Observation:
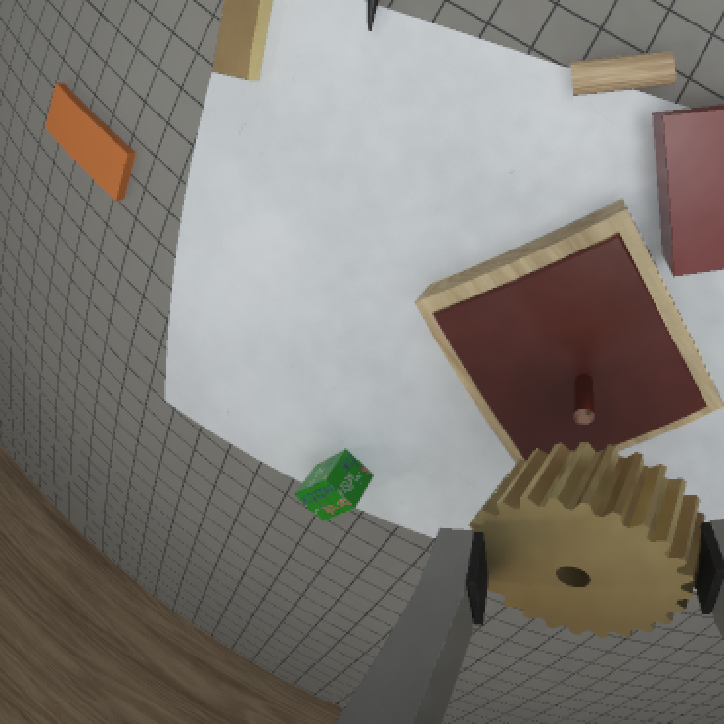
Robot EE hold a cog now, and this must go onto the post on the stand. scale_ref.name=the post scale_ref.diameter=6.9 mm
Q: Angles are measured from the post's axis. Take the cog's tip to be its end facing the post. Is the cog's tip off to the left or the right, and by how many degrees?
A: The right, 16.5°

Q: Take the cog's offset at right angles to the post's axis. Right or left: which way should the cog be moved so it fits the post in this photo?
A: left

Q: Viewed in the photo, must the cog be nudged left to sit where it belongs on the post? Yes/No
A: Yes
